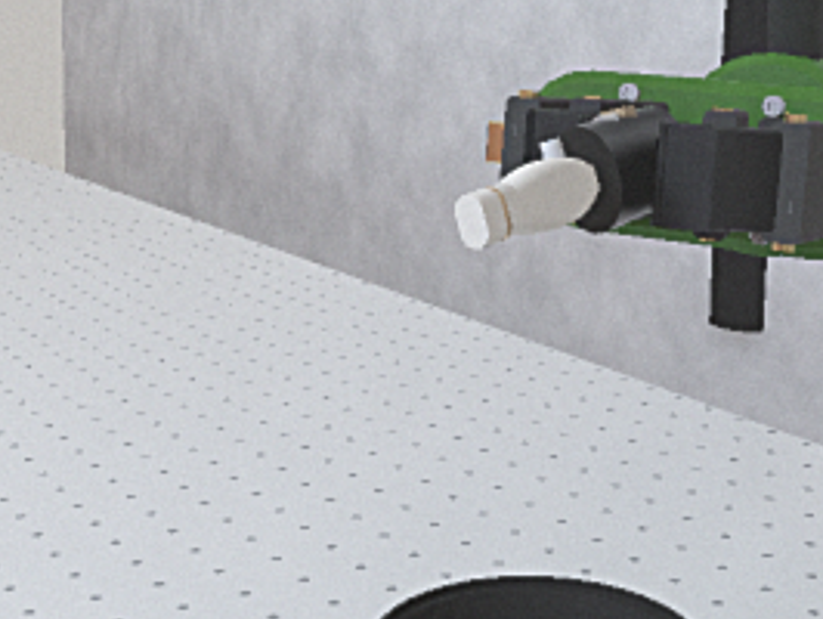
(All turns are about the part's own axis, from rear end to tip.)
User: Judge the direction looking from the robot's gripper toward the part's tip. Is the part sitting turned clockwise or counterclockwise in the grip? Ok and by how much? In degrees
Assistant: Clockwise, 19 degrees
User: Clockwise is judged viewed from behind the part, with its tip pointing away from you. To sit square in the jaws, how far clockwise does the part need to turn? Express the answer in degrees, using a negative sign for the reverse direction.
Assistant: -19
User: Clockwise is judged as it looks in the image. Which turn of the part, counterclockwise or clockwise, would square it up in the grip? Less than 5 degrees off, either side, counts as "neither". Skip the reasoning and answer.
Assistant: Clockwise
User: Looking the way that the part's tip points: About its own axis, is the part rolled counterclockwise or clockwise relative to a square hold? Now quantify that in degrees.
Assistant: Clockwise, 19 degrees
